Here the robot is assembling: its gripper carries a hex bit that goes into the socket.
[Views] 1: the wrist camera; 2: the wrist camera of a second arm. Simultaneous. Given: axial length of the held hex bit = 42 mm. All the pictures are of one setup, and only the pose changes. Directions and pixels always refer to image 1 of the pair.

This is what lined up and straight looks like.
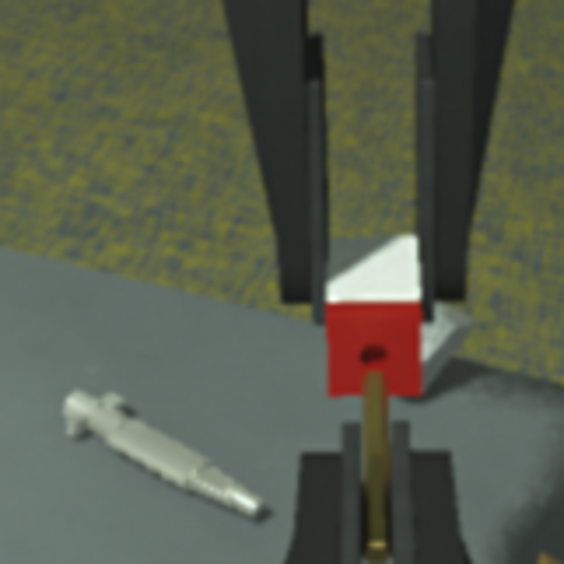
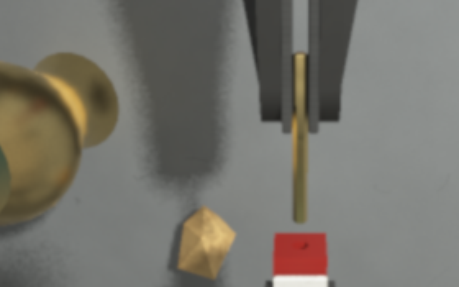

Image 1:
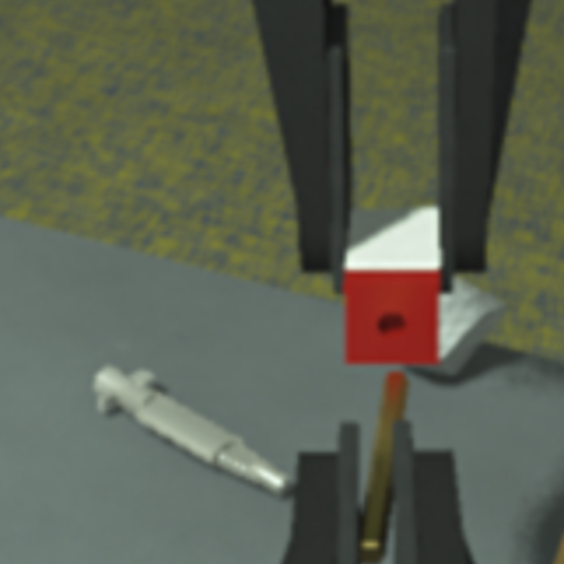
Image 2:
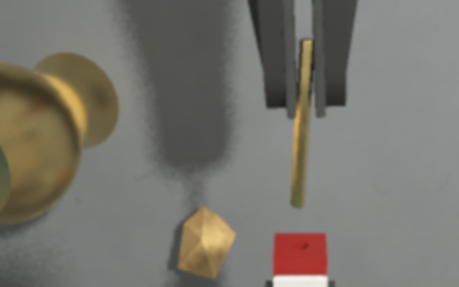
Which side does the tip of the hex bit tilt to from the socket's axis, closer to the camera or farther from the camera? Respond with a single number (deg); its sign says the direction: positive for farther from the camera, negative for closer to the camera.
0
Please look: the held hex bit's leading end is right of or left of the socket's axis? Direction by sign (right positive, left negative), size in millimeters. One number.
1
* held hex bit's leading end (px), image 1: (396, 380)
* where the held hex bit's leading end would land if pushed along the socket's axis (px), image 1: (397, 350)

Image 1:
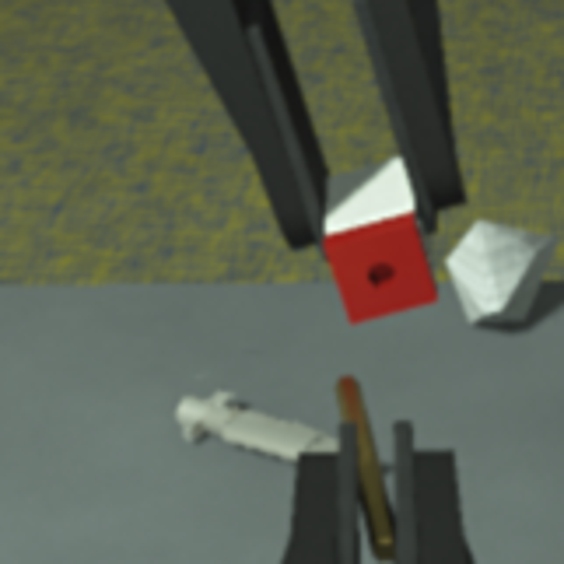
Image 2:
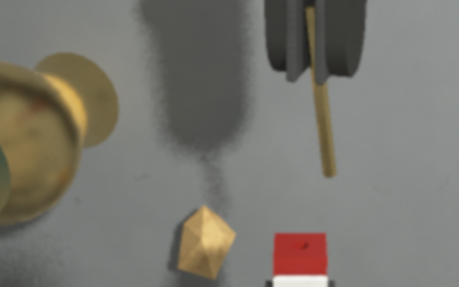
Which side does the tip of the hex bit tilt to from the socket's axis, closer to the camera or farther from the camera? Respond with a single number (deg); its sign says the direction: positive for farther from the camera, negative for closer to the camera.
2
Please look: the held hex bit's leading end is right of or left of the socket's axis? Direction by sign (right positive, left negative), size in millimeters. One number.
-5
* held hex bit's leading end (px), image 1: (347, 385)
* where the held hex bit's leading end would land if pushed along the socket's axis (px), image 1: (347, 333)
